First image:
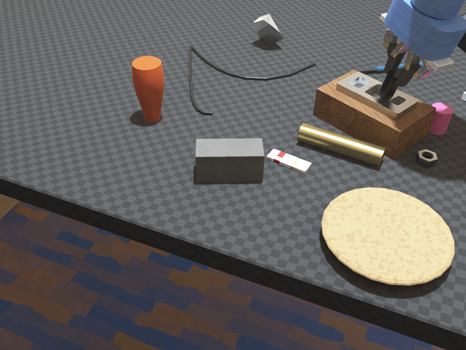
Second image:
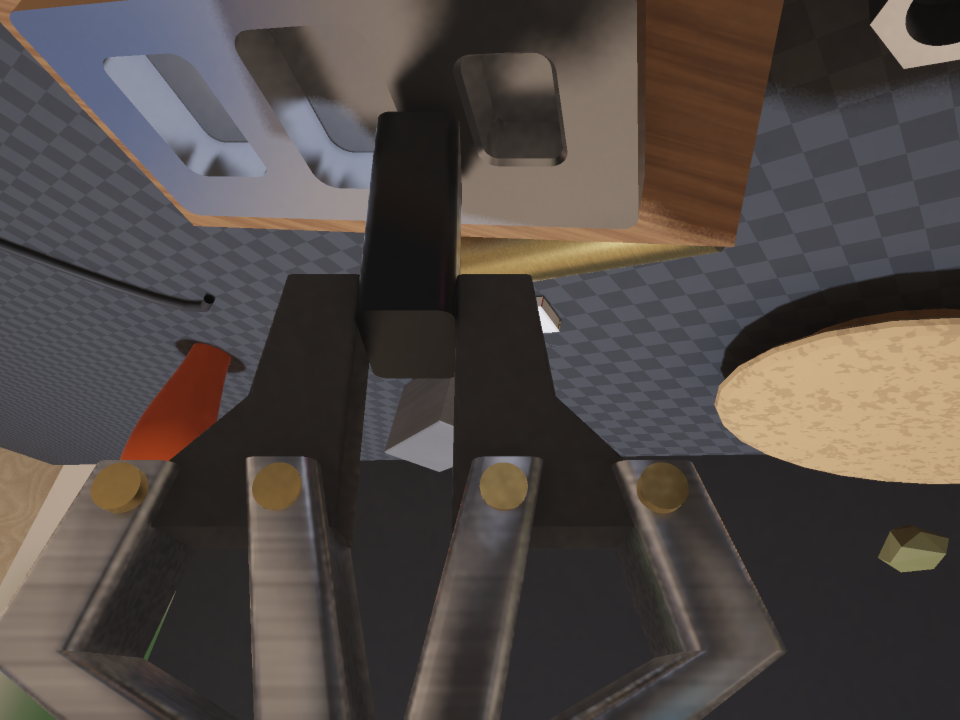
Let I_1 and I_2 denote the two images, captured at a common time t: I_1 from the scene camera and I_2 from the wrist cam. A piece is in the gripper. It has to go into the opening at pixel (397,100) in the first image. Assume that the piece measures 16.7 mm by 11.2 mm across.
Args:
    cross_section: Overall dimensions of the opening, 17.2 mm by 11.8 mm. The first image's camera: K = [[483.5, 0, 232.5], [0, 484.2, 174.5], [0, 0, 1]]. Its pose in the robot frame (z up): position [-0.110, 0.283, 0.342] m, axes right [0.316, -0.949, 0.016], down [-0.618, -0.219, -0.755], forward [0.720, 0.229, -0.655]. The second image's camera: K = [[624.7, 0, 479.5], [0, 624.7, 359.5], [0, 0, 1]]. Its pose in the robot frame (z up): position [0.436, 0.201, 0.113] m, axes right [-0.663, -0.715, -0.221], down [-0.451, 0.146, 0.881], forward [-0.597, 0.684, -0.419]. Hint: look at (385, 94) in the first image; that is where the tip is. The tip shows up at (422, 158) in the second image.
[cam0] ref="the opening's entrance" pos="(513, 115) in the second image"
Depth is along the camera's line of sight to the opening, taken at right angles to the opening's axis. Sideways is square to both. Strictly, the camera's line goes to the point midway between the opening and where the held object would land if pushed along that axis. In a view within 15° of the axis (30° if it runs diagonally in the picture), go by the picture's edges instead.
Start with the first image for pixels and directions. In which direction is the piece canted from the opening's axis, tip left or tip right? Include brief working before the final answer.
Tip at (385, 94)
30 mm back along its center line: (396, 74)
If it were straight, that would be at (391, 71)
The difference has a component of 5.7 px right
At about 0.94 px/mm, that's 5.7 / 0.94 = 6.1 mm
Its rear end leans asin(6.1 / 30) = 12° that way, so its tip points left
Answer: Left
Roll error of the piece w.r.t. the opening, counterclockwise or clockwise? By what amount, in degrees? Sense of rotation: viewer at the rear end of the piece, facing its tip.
13 degrees clockwise
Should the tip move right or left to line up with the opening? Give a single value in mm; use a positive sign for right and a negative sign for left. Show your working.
Tip at (385, 94), opening at (397, 100)
Gap along the axis ≈ 2.7 mm
Pushed straight in, it lands at (384, 96)
Its miss has a component of 13.5 px left
Scale that way ≈ 0.91 px/mm
Offset = 13.5 / 0.91 = 14.8 mm
Answer: 14.8
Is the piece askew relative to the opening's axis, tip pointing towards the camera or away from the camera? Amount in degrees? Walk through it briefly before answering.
If it were straight, the piece would be seen about 60° from end-on
It's seen about 55° from end-on
Its rear end leans 60 - 55 = 5° towards the camera, so its tip points away from the camera
Answer: 5 degrees away
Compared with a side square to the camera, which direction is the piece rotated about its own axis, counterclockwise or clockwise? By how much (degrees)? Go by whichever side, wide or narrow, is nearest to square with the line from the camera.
Can't tell exactly from this view: somewhere between 48 degrees clockwise and 16 degrees clockwise. I'd look again from closer, or from another side.
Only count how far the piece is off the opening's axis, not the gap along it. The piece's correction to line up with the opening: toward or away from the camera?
Toward
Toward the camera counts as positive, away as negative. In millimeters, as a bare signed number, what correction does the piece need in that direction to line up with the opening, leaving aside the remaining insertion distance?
1.8
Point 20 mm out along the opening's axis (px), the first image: (401, 84)
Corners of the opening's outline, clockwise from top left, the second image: (455, 60), (547, 56), (563, 162), (485, 162)
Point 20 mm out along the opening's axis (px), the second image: (479, 234)
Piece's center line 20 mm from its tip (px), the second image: (415, 270)
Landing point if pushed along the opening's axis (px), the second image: (427, 144)
